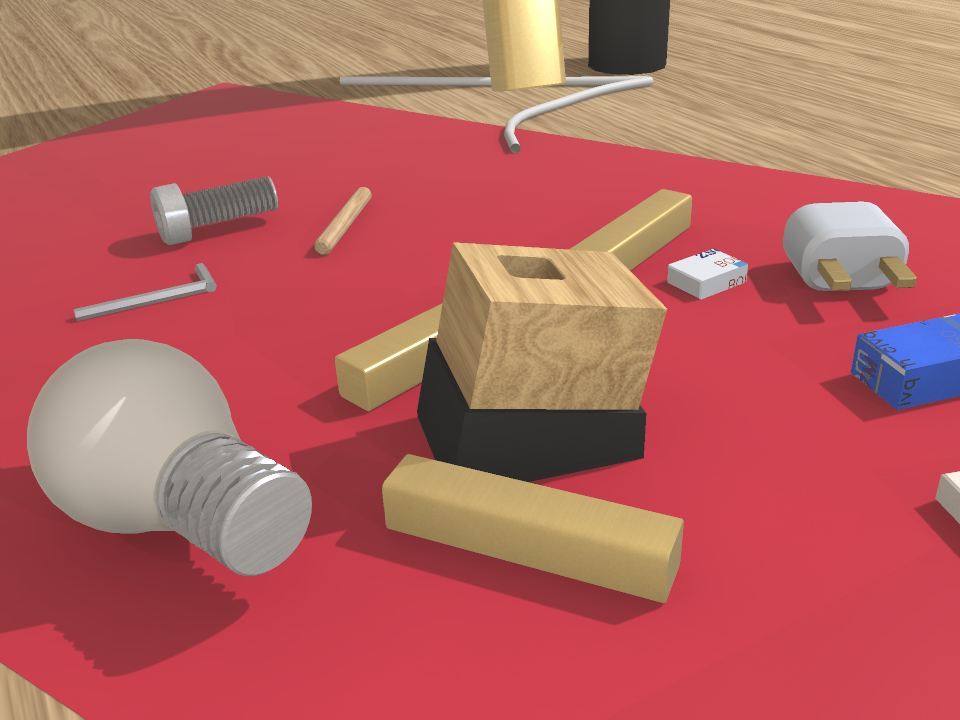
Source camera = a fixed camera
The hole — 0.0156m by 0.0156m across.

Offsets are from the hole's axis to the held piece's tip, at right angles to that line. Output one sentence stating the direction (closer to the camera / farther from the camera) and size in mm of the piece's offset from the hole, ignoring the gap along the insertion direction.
The piece is 2.5 mm closer to the camera.
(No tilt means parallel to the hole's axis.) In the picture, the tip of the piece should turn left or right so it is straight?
left
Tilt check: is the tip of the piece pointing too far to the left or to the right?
right
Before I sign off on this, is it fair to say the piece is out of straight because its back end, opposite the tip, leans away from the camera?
Yes
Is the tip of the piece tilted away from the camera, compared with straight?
No
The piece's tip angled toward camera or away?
toward
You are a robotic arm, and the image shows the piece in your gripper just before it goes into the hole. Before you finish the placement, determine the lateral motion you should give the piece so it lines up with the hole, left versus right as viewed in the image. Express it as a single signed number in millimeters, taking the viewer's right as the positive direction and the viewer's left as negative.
+9.7 mm
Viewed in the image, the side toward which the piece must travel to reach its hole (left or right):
Right
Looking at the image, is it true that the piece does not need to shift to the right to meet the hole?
No
